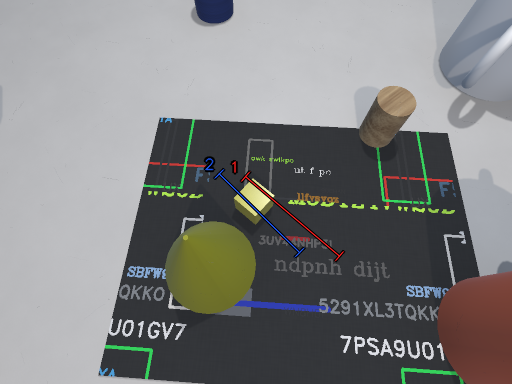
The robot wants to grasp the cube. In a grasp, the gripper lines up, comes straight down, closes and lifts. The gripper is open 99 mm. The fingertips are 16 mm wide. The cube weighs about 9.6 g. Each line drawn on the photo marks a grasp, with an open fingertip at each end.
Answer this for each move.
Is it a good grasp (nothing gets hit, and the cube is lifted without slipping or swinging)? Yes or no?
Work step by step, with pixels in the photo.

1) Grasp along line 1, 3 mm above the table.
Open fingertips: (245, 176) and (339, 256)
Way in: clear.
The fingers overlap it by 19 mm from their tips.
They meet a corner or a slope.
That's too steep for friction to hold.
Answer: No
